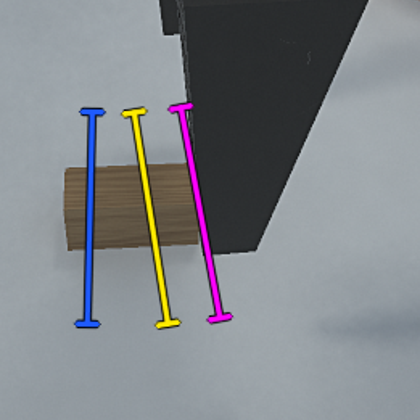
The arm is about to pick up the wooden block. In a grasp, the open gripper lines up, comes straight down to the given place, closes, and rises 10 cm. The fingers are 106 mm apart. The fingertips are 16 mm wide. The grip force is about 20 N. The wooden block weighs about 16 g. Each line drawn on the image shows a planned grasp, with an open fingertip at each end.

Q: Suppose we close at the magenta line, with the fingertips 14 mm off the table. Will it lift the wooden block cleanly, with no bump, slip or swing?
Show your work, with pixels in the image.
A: Open fingertips: (180, 107) and (220, 318)
Way in: clear.
The fingers overlap it by 11 mm from their tips.
Width at the pads: 20 mm
Once gripped, the pads press on it head-on.
Weight: about 16 g
Center of mass: (132, 206), 23 mm horizontally from the middle of where it's gripped
The pads can hold that.
Answer: Yes.
